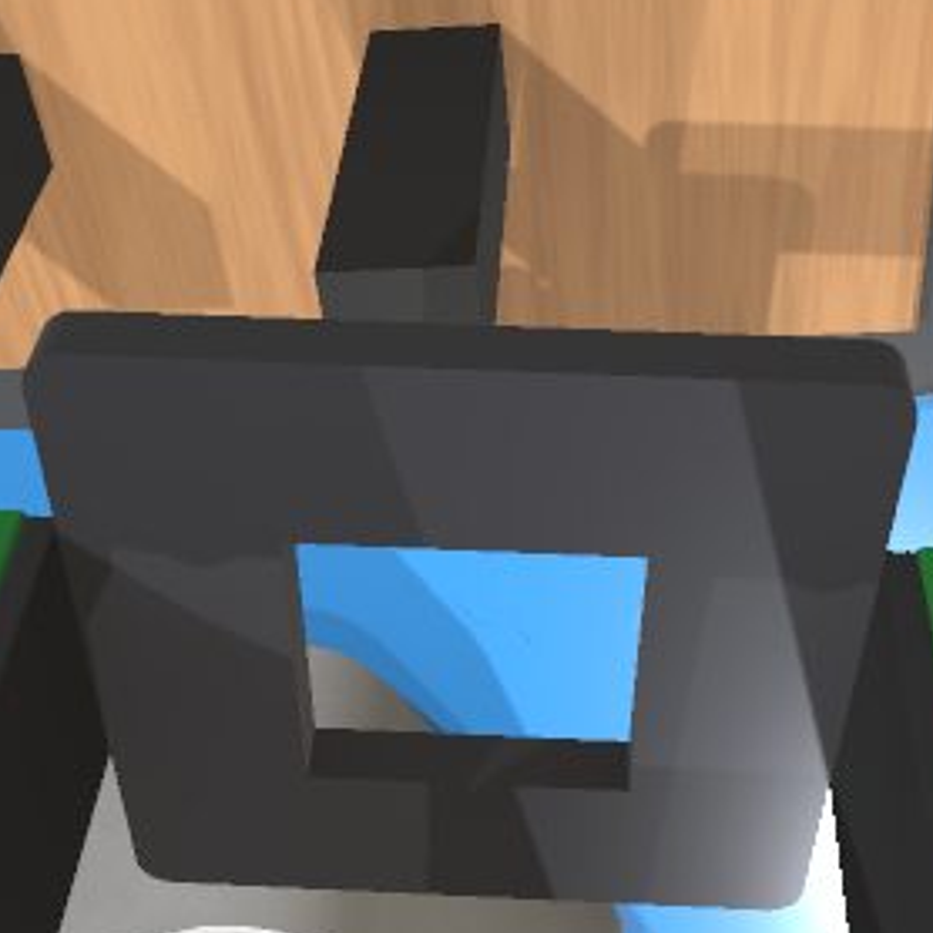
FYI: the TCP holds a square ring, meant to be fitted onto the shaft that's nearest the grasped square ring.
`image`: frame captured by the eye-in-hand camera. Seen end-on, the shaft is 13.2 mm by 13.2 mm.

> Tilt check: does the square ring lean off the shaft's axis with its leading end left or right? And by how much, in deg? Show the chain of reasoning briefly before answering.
Leading end at (471, 625)
10 mm back along its center line: (461, 747)
If it were straight, that would be at (461, 747)
The difference has a component of 0.0 px right
At about 16.81 px/mm, that's 0.0 / 16.81 = 0.0 mm
Its tail end leans asin(0.0 / 10) = 0° that way
Answer: 0 deg

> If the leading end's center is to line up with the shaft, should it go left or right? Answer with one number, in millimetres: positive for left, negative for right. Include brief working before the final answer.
Leading end at (471, 625), shaft at (404, 335)
Gap along the axis ≈ 38.6 mm
Pushed straight on, it lands at (499, 282)
Its miss has a component of 88.9 px right
Scale that way ≈ 12.11 px/mm
Offset = 88.9 / 12.11 = 7.3 mm
Answer: +7.3

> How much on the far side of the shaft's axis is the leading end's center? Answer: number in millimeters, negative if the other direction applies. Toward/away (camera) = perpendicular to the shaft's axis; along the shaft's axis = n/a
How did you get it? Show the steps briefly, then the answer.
Leading end at (471, 625), shaft at (404, 335)
Gap along the axis ≈ 38.6 mm
Pushed straight on, it lands at (499, 282)
Its miss has a component of 64.8 px to the near side
Scale that way ≈ 9.96 px/mm
Offset = 64.8 / 9.96 = 6.5 mm
Answer: -6.5

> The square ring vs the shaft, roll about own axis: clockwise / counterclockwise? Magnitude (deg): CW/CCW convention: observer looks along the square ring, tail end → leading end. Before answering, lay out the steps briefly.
Across its leading end, its midline runs from (103, 610) to (844, 641)
Matched to the shaft, that would run from (110, 635) to (848, 616)
So it's rolled about 6° clockwise
Answer: Clockwise, 6 deg

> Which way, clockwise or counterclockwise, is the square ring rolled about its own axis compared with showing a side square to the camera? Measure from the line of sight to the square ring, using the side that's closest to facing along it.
Counterclockwise

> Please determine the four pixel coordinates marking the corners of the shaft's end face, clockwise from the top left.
(313, 273), (474, 265), (489, 394), (338, 400)
